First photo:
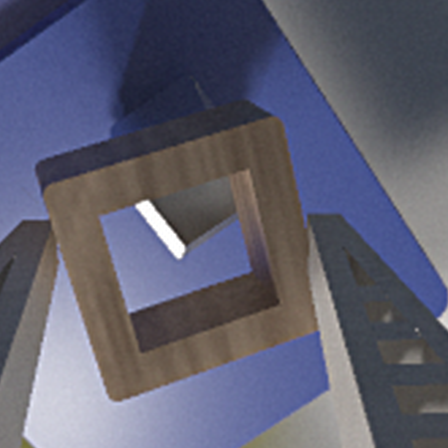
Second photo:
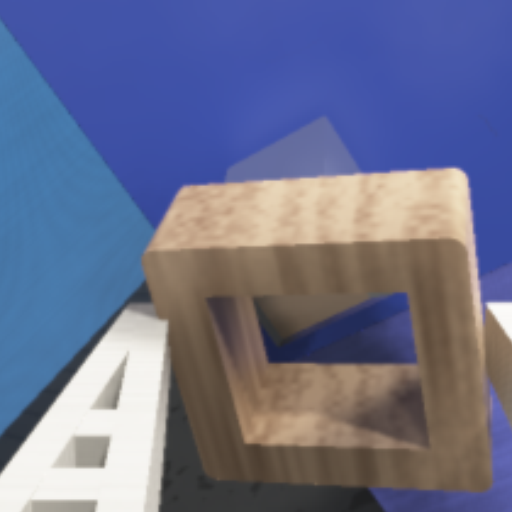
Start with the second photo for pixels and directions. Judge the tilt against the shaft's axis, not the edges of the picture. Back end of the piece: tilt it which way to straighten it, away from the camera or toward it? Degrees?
Toward the camera, 5°
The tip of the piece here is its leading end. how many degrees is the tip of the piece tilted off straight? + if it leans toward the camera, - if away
+5°
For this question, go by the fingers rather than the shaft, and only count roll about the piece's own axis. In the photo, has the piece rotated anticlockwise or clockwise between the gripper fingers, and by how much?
It has rotated 13° anticlockwise between the fingers.
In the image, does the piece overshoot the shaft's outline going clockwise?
Yes.
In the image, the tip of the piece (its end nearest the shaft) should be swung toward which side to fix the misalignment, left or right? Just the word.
left
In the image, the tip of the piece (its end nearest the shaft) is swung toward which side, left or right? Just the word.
right
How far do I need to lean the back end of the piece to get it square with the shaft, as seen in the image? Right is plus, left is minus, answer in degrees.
8°
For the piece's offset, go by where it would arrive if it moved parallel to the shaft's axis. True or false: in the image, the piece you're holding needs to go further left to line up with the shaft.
True
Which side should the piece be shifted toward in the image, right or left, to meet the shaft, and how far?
Left, 4.0 mm
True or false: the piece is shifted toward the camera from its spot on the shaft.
True
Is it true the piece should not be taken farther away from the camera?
No
